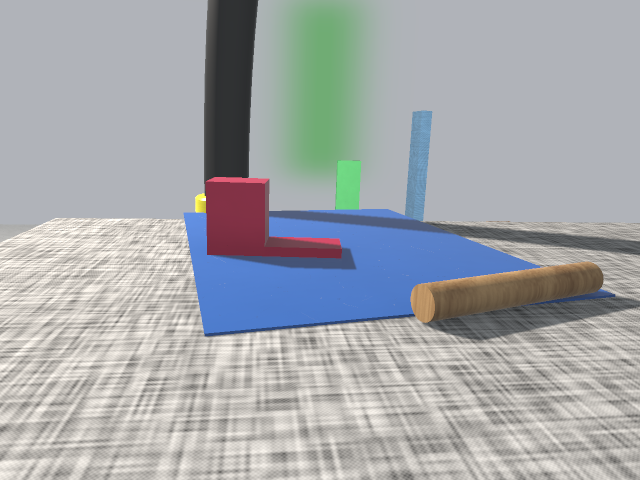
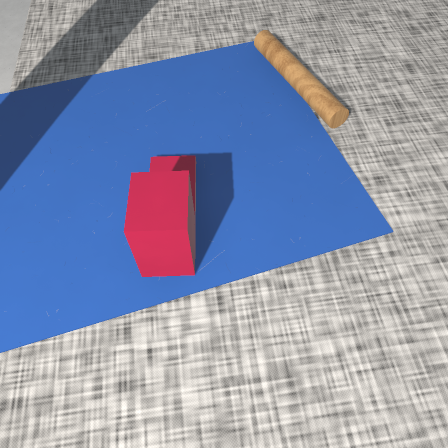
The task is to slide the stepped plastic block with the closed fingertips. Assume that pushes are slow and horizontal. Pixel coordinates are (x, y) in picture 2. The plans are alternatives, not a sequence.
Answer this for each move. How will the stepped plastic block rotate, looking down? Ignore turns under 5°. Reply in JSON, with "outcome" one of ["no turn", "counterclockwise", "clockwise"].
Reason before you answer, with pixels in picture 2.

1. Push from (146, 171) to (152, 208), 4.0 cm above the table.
Center of mass: (165, 219)
Looking along the push, its line passes 0.9 cm right of the center of mass.
Pushing on the right turns it counterclockwise.
Answer: {"outcome": "counterclockwise"}

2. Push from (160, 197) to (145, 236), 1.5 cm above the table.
Center of mass: (165, 219)
Looking along the push, its line passes 1.6 cm right of the center of mass.
Pushing on the right turns it counterclockwise.
Answer: {"outcome": "counterclockwise"}

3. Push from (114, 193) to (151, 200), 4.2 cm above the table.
Center of mass: (165, 219)
Looking along the push, its line passes 0.8 cm left of the center of mass.
Pushing on the left turns it clockwise.
Answer: {"outcome": "clockwise"}
